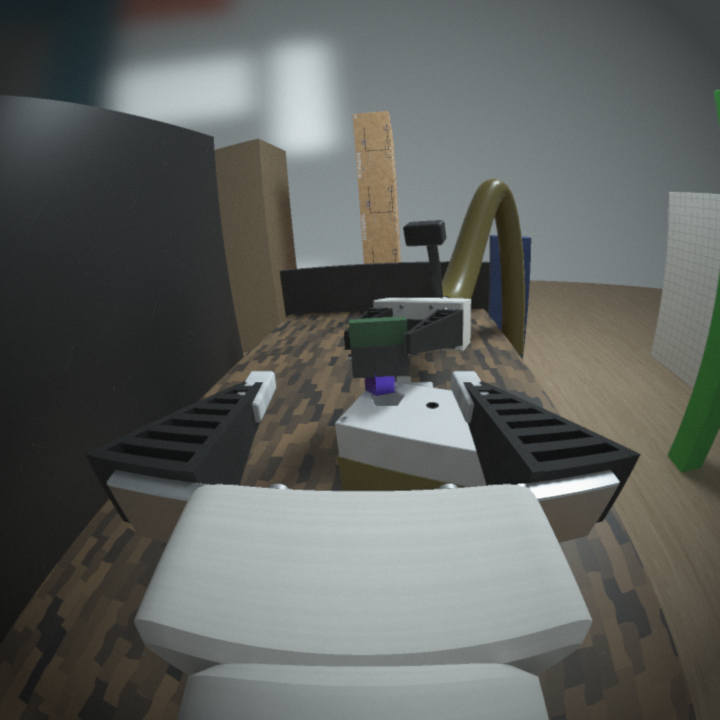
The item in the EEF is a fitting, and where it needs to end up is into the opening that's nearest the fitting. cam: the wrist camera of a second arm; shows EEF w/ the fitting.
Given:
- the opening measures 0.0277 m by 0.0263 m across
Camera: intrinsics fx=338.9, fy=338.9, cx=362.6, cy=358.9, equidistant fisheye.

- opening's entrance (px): (387, 397)
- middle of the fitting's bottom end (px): (381, 390)
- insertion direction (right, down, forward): [0.07, 0.91, 0.40]
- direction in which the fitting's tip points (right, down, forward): [0.06, 0.96, 0.29]
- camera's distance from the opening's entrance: 28.1 cm
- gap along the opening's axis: 1.5 mm
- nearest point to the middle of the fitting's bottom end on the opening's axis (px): (387, 396)
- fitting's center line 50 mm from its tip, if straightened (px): (378, 334)
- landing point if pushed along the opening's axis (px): (381, 391)
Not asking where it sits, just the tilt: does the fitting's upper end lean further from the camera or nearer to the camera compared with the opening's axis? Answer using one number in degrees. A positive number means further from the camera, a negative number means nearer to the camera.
7
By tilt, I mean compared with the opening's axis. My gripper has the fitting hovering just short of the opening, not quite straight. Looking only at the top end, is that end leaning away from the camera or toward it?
Away from the camera.
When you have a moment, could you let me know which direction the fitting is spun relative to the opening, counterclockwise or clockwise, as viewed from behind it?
Counterclockwise
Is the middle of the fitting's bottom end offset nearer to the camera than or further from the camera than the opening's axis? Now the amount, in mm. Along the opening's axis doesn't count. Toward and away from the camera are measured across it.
further, 11.0 mm
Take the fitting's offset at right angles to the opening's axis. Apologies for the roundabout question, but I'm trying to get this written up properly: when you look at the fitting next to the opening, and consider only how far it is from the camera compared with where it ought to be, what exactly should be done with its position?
Move it closer to the camera
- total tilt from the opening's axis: 7 degrees
